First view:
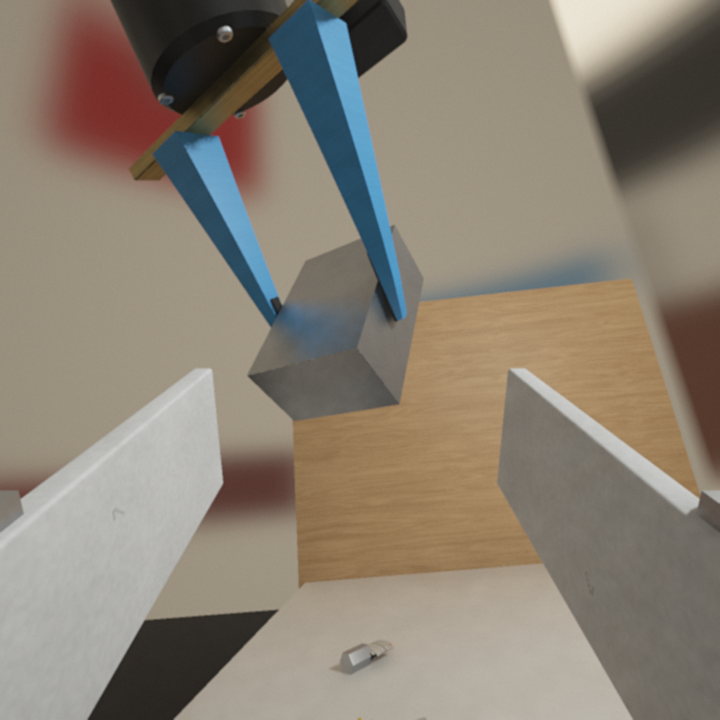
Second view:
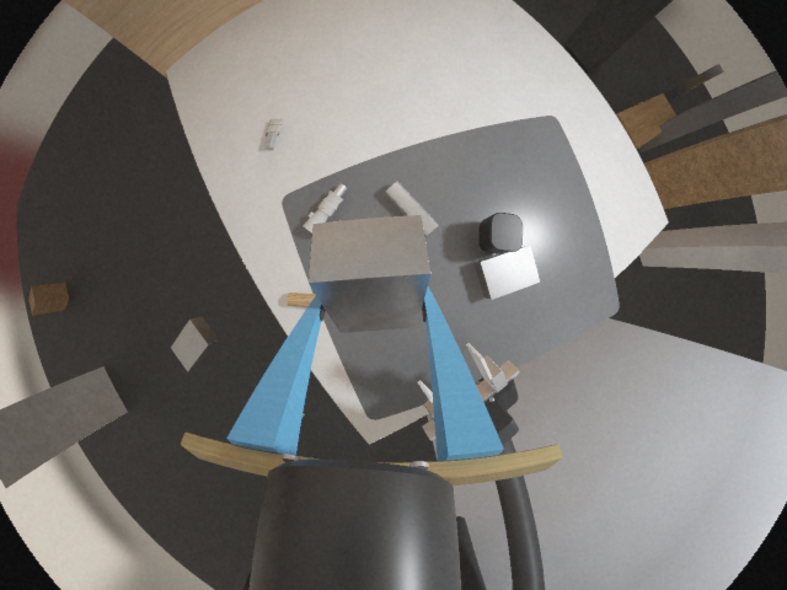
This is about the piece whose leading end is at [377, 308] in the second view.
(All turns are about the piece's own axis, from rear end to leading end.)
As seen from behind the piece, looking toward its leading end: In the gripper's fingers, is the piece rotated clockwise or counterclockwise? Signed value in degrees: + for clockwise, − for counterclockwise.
-5
